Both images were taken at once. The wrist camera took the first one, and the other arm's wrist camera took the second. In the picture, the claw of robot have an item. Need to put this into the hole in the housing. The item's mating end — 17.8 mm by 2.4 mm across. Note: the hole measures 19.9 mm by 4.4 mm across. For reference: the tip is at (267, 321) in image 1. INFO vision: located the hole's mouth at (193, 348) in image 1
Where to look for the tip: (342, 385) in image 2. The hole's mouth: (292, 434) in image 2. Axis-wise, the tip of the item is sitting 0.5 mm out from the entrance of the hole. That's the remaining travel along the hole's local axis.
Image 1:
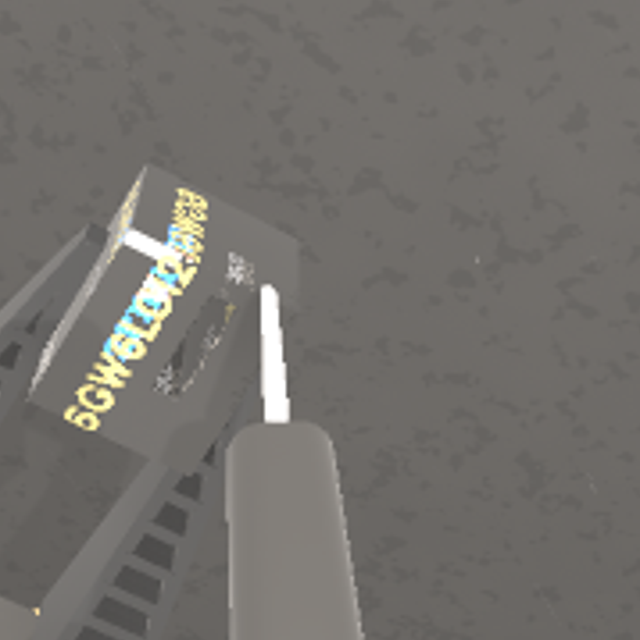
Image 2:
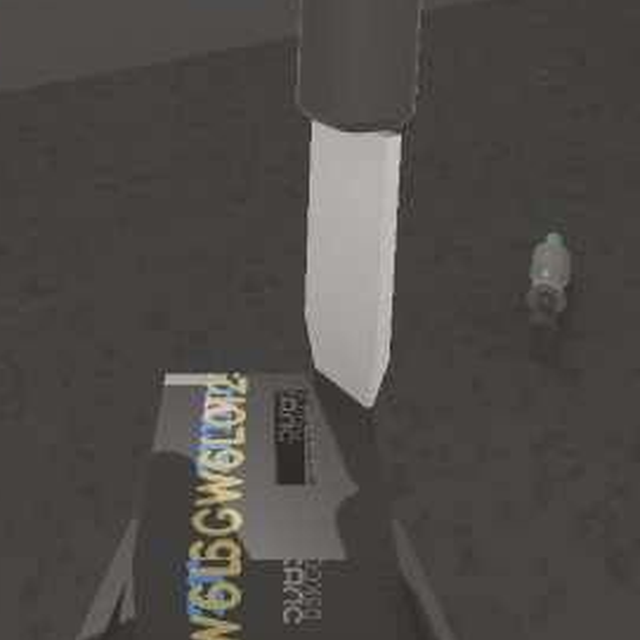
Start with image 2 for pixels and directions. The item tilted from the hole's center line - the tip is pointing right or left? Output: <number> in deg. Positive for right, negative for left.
-1
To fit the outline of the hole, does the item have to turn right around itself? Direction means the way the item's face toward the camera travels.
No
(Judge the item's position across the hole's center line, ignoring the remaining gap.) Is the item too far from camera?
Yes
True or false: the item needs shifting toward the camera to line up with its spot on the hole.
True
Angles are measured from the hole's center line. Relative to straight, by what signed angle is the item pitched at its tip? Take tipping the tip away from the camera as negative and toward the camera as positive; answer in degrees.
+4°
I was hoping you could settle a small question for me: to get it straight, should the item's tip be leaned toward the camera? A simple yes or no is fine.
No
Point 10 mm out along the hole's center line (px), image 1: (189, 382)
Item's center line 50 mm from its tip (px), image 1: (283, 506)
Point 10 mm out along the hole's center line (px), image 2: (293, 370)
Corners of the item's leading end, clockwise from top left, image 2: (314, 366), (321, 364), (372, 405), (366, 407)
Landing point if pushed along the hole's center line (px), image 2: (342, 388)
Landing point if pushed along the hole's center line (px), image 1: (267, 320)
